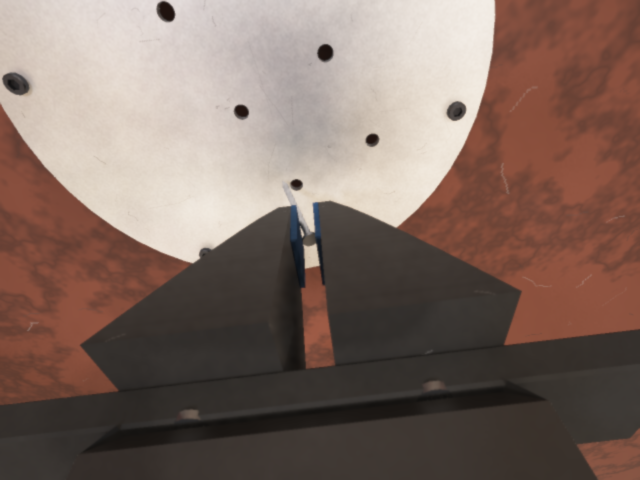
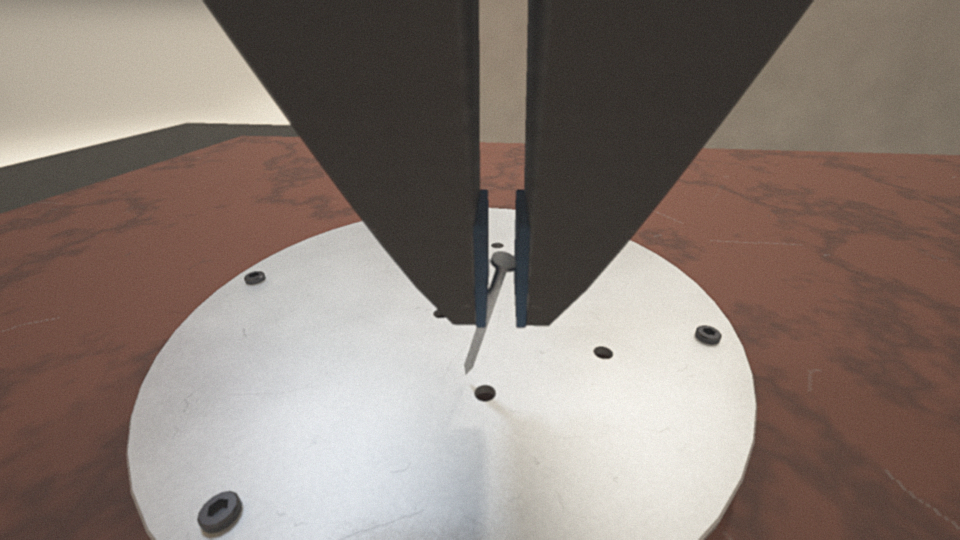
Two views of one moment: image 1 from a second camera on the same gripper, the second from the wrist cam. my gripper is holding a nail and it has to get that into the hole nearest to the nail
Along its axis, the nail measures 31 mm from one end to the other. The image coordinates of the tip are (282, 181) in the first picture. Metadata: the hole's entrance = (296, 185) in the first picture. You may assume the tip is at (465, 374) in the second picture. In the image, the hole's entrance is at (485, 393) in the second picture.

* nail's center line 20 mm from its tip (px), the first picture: (299, 216)
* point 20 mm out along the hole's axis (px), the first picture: (296, 216)
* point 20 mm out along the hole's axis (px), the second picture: (483, 316)
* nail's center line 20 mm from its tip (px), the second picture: (488, 307)
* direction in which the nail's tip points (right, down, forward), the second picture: [-0.24, 0.77, 0.59]
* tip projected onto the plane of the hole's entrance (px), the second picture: (466, 381)
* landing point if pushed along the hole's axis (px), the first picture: (283, 178)
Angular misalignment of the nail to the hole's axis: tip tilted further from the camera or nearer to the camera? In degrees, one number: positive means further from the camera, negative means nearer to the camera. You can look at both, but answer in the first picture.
-4
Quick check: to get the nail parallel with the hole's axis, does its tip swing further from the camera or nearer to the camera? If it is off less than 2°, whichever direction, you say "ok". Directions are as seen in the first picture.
further
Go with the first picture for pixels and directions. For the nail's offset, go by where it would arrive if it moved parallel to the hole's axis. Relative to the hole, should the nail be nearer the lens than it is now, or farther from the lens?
Farther
